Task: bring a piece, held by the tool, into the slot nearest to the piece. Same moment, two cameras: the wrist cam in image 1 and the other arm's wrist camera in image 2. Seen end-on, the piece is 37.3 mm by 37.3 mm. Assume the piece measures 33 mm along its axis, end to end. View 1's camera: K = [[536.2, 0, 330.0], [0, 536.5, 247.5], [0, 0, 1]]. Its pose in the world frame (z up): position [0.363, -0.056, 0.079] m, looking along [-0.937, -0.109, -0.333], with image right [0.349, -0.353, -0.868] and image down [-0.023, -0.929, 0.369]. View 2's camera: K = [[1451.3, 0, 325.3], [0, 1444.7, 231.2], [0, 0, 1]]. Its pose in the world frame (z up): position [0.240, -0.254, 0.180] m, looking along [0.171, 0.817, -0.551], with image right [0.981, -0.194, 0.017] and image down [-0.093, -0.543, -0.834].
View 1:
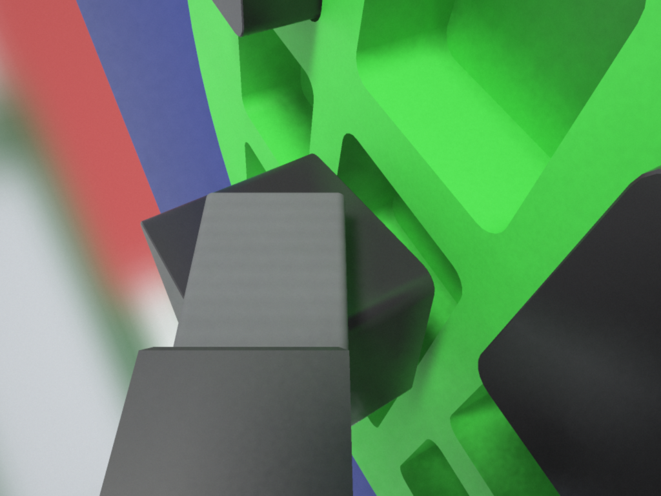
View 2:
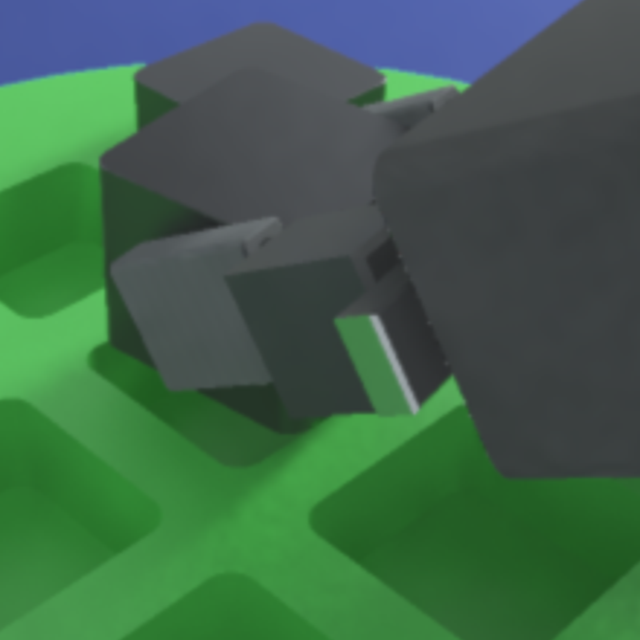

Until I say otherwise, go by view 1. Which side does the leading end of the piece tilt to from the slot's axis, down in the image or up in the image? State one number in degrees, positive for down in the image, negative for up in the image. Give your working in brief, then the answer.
Leading end at (361, 274)
10 mm back along its center line: (317, 297)
If it were straight, that would be at (315, 295)
The difference has a component of 2.3 px down in the image
At about 5.4 px/mm, that's 2.3 / 5.4 = 0.4 mm
Its rear end leans asin(0.4 / 10) = 2° that way, so its leading end points up in the image
Final answer: -2
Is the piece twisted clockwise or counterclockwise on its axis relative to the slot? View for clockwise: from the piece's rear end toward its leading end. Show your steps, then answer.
Across its leading end, its midline runs from (311, 216) to (422, 346)
Matched to the slot, that would run from (311, 205) to (419, 354)
So it's rolled about 10° counterclockwise
Final answer: Counterclockwise
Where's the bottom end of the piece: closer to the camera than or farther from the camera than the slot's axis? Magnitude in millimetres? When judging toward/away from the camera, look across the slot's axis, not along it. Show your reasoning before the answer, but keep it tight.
View 1: leading end at (361, 274), slot at (381, 256)
View 2: leading end at (266, 327), slot at (245, 359)
Let g be the gap along the axis, d the offset away from view 1's camera, and s the offset downward in view 1
s ≈ 1.6 mm
In view 1 it looks 5.0 mm out along the axis: 0.91 g + 0.41 d = 5.0
In view 2 it looks 3.3 mm across the axis (right is positive): -0.95 d + 0.31 s = 3.3
Solving: g = 6.8 mm, d = -3.0 mm
Final answer: 3.0 mm closer
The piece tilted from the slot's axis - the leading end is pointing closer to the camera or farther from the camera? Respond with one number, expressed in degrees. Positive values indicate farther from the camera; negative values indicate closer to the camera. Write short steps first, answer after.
If it were straight, the piece would be seen about 69° from end-on
It's seen about 68° from end-on
Its rear end leans 69 - 68 = 1° closer to the camera, so its leading end points farther from the camera
Final answer: +1
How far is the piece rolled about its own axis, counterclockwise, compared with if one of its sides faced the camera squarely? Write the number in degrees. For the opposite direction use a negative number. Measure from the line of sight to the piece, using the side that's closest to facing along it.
+32
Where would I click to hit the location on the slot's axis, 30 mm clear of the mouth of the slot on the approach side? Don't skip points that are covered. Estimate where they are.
(244, 318)
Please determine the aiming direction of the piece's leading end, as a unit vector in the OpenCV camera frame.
[0.84, -0.40, 0.35]
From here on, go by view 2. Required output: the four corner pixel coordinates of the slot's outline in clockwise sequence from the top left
(74, 357), (252, 262), (416, 361), (237, 476)
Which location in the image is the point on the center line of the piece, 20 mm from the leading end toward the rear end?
(269, 223)
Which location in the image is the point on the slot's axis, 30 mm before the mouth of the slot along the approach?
(243, 201)
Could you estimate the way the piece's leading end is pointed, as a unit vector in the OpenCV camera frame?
[-0.05, 0.81, 0.58]
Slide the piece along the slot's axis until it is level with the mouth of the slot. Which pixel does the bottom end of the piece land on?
(266, 360)
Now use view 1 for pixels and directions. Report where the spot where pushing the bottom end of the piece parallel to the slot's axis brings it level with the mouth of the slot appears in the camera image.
(390, 261)
